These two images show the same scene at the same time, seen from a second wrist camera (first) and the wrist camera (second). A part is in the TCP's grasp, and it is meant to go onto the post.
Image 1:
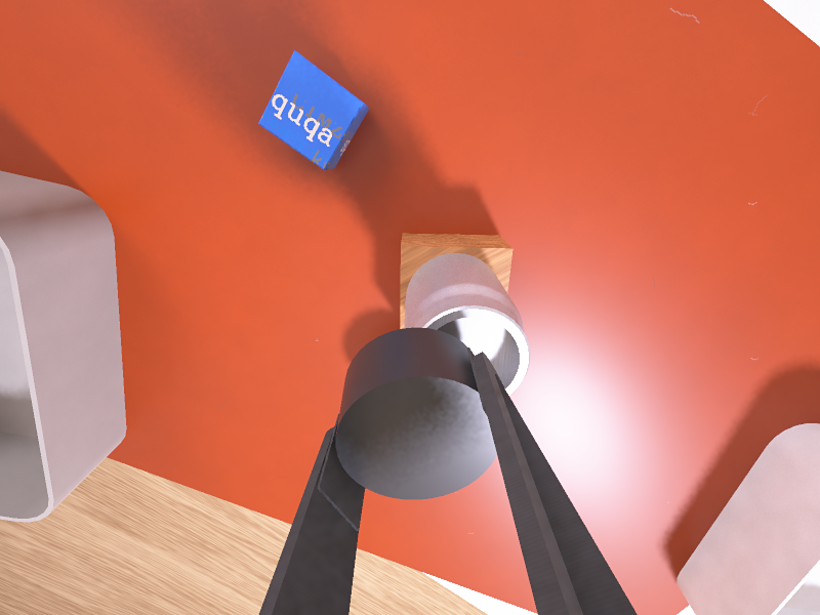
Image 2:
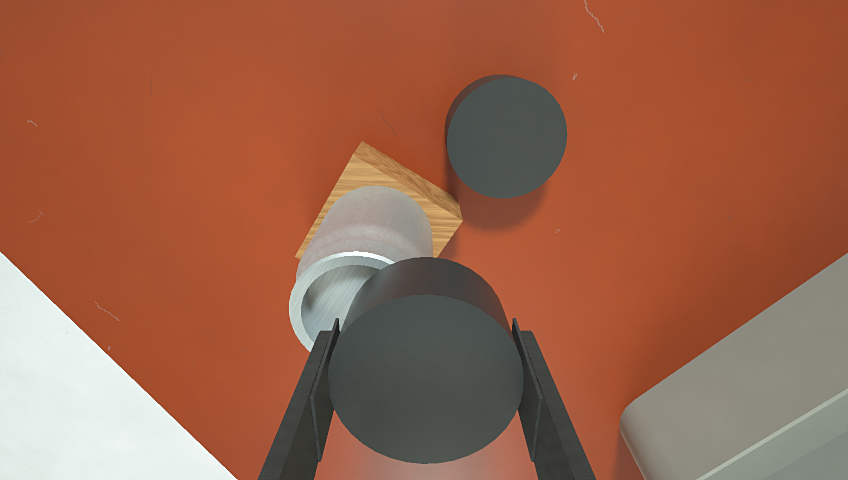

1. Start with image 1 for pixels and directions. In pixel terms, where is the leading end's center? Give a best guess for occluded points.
(414, 386)
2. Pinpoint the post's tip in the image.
(469, 362)
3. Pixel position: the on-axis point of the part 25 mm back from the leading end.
(419, 442)
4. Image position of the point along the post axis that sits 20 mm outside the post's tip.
(478, 397)
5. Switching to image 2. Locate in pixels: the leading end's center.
(426, 331)
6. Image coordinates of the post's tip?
(358, 316)
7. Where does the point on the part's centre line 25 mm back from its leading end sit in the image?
(425, 382)
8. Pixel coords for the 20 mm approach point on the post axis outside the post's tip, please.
(347, 358)
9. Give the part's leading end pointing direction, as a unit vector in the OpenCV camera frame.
[0.01, -0.30, 0.96]
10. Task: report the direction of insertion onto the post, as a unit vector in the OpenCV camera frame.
[0.00, -0.39, 0.92]
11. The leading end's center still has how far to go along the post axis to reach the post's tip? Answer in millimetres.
3.2 mm
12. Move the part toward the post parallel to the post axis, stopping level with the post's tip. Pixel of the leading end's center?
(426, 325)
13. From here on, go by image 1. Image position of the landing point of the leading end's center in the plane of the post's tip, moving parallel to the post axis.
(414, 381)
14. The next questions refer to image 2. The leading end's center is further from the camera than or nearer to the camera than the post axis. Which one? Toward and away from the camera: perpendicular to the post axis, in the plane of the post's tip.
Further
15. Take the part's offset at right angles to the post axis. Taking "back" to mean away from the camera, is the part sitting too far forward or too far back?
too far back
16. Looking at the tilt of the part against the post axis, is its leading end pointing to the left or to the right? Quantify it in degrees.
Right, 1 degree
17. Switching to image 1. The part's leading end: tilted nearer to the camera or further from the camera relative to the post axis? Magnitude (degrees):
Nearer, 5 degrees
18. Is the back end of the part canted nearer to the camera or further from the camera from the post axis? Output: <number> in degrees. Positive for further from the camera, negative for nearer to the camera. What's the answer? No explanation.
5
